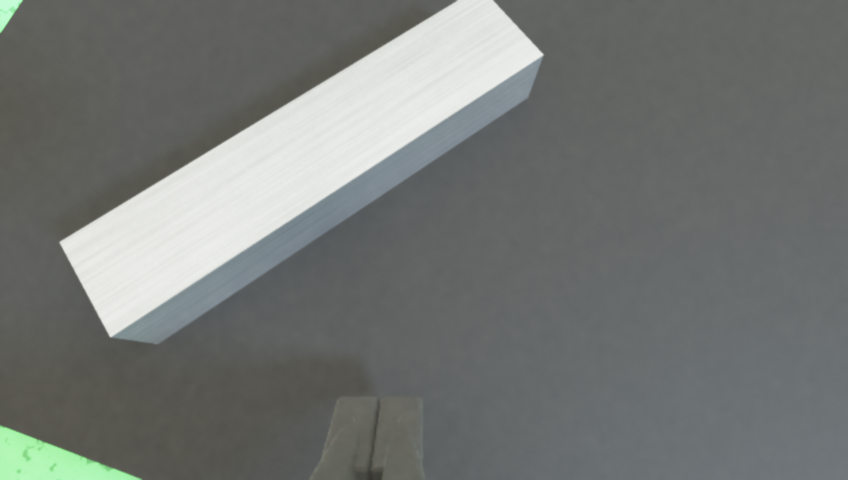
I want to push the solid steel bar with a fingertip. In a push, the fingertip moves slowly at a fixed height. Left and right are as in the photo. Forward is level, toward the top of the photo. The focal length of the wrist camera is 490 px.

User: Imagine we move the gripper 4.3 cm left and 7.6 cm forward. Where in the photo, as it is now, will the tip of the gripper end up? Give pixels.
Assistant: (226, 112)

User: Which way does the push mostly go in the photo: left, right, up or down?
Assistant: up

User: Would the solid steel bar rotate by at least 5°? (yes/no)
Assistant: yes

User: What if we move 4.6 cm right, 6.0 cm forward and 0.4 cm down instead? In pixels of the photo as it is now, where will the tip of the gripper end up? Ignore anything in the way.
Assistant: (560, 173)

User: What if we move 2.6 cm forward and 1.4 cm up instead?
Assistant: (377, 286)
